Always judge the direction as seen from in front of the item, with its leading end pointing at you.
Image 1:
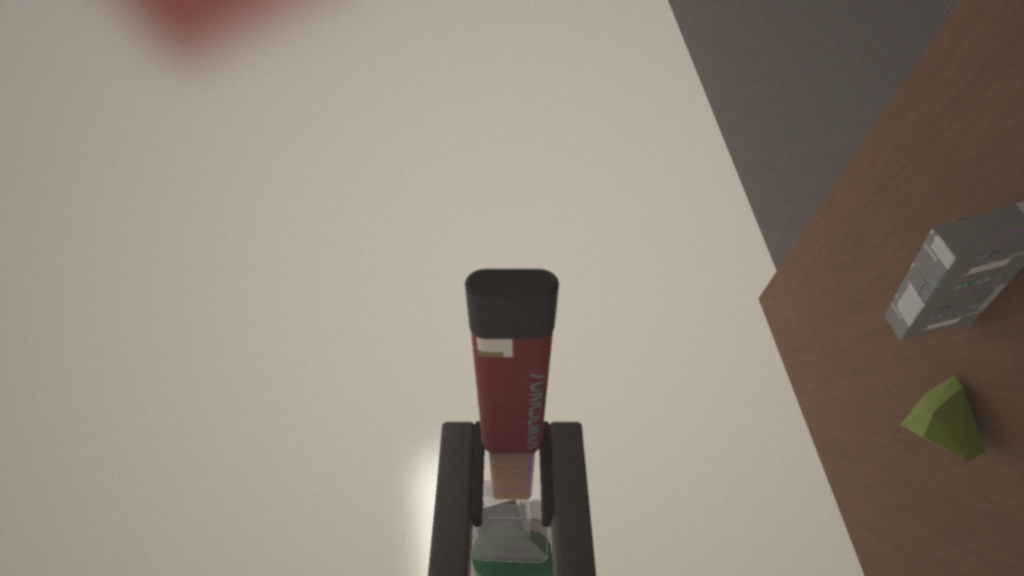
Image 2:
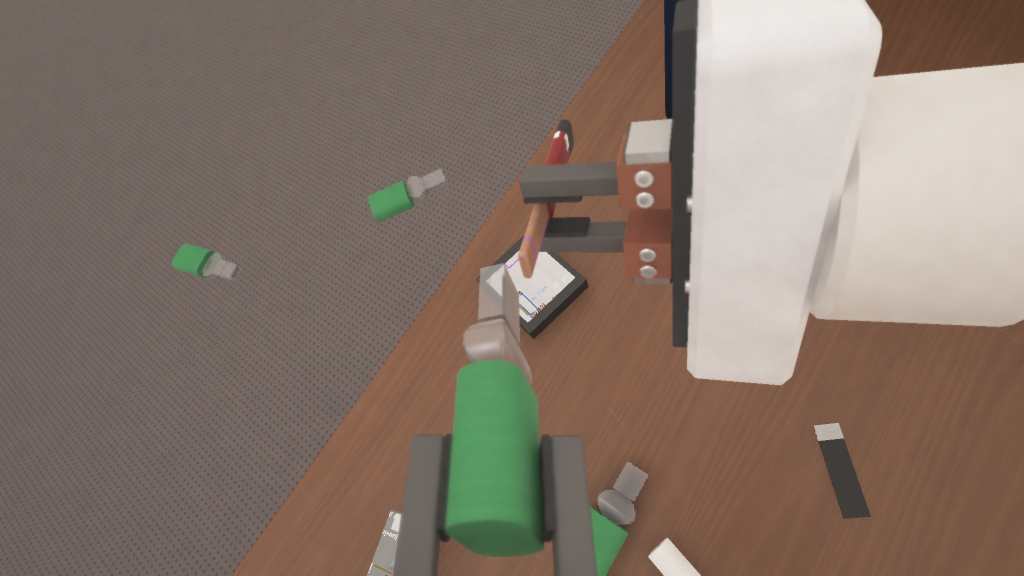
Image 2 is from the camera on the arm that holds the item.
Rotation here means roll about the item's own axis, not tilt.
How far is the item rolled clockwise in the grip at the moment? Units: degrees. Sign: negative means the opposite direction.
+19
